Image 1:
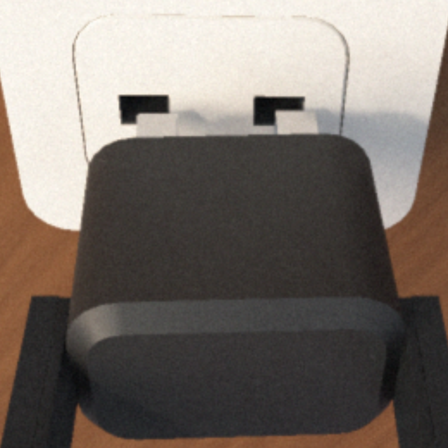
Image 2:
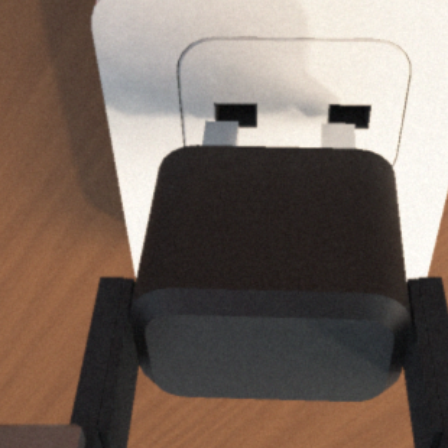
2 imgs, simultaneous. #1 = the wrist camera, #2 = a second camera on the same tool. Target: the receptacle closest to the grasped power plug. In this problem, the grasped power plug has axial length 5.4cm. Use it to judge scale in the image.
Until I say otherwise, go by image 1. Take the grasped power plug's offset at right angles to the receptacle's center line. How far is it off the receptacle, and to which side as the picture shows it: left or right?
2.5 mm to the right

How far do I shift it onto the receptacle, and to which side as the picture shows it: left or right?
2.5 mm to the left

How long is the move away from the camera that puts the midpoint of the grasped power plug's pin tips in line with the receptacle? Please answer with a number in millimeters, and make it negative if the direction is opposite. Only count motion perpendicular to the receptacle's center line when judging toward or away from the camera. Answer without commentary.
0.5

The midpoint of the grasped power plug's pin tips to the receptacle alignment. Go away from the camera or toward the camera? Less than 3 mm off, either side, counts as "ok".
ok

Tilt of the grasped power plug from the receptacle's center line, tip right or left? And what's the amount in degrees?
left, 2°

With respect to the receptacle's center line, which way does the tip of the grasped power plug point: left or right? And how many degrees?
left, 2°
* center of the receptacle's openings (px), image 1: [211, 110]
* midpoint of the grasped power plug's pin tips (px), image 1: [226, 120]
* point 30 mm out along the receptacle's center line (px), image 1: [207, 235]
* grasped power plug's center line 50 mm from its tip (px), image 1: [236, 363]
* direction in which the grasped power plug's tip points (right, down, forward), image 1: [-0.03, -0.70, 0.71]
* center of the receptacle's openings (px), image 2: [292, 116]
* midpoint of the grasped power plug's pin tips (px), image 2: [279, 129]
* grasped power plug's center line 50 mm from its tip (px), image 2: [270, 340]
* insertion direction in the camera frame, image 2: [0.00, -0.73, 0.68]
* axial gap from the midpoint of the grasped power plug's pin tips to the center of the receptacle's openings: 3.4 mm
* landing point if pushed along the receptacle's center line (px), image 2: [279, 118]
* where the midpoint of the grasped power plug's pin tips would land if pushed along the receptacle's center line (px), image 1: [226, 108]

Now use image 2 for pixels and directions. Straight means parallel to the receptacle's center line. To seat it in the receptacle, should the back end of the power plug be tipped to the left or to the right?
right

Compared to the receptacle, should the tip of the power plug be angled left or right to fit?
Left.
